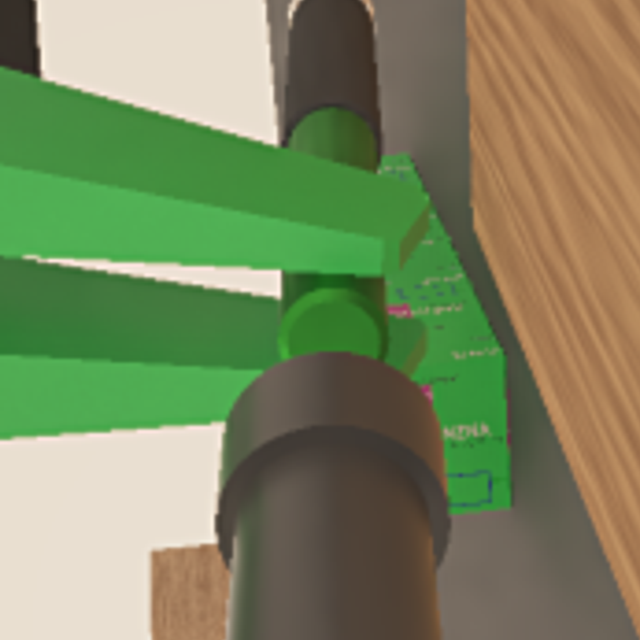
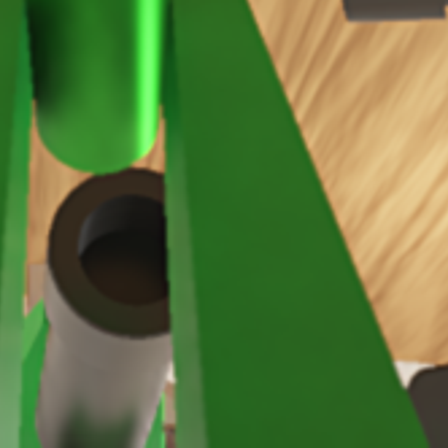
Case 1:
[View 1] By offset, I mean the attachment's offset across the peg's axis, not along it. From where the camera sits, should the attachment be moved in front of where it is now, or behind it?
behind
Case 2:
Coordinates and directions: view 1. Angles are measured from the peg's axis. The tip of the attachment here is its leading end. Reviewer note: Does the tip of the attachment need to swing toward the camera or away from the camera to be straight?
The tip needs to swing 4° away from the camera.
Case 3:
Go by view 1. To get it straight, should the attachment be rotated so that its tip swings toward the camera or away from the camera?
Away from the camera
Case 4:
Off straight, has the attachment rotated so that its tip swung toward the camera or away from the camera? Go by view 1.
Toward the camera
